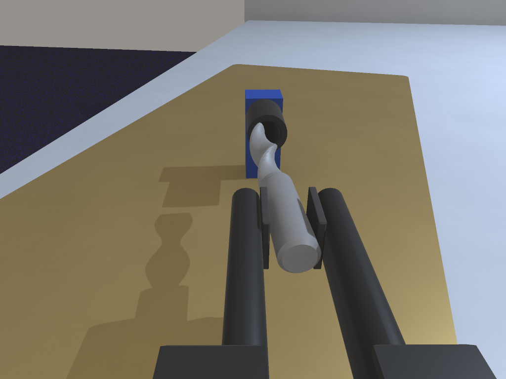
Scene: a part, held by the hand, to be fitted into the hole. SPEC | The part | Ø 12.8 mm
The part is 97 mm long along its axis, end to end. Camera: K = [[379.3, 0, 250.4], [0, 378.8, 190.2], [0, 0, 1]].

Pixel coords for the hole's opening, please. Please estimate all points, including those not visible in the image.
[267, 134]
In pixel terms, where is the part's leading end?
[258, 134]
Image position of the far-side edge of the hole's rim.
[269, 145]
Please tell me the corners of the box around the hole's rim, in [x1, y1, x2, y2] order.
[254, 122, 280, 145]
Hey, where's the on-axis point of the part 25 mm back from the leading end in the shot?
[265, 155]
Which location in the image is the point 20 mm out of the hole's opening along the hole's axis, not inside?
[270, 149]
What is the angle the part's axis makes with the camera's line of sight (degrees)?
22.4
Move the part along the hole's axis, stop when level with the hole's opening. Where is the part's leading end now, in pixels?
[258, 129]
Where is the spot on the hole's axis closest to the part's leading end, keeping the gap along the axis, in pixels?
[268, 139]
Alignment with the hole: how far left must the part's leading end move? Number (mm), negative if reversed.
-4.3
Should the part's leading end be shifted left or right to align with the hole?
Right
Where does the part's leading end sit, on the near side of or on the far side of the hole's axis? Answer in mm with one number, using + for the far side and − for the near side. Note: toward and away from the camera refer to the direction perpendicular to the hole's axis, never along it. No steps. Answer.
-3.2
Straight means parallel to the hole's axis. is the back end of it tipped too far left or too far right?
right
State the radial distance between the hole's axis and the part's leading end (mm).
5.4
